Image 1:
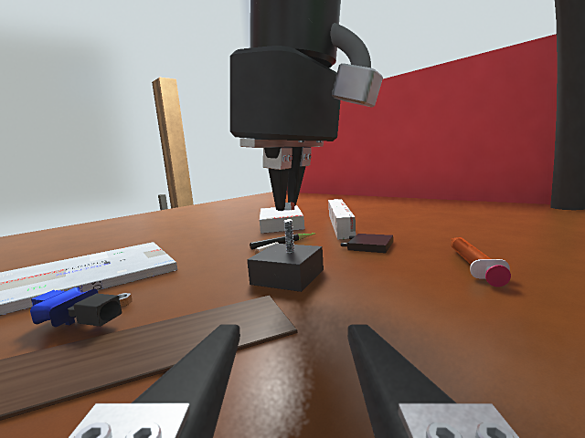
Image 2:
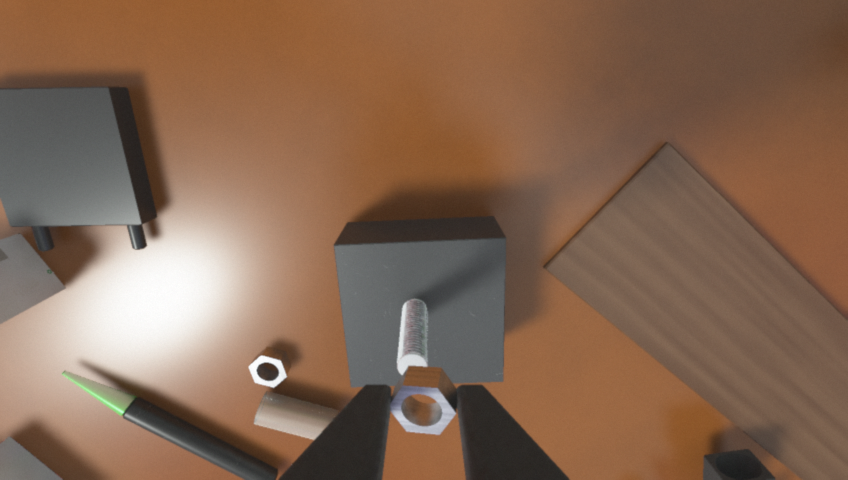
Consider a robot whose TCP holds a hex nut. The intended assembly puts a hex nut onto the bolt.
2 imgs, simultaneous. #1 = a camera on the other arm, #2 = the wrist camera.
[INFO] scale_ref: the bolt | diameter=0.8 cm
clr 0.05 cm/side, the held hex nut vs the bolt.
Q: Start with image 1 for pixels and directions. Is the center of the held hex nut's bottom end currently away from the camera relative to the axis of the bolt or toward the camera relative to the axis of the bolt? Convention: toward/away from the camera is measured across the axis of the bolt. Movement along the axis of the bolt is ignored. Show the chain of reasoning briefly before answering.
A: Image 1: leading end at [286, 210], bolt at [288, 220]
Image 2: leading end at [426, 388], bolt at [412, 366]
Let g be the gap along the axis, d the offset away from image 1's camera, and s the offset to the right in image 1
s ≈ -0.5 mm
In image 1 it looks 9.1 mm out along the axis: 0.98 g + 0.2 d = 9.1
In image 2 it looks 3.4 mm across the axis (right is positive): -0.84 d - 0.54 s = 3.4
Solving: g = 10.0 mm, d = -3.7 mm
So: Toward
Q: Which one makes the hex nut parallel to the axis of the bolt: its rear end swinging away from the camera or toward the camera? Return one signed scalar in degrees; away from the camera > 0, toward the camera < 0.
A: -10
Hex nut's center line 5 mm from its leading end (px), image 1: [286, 204]
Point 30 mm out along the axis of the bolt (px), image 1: [285, 187]
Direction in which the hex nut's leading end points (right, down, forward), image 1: [0.05, 1.00, 0.02]
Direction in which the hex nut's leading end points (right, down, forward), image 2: [0.16, -0.38, 0.91]
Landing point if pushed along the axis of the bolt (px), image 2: [426, 361]
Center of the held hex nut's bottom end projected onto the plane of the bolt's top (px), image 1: [287, 221]
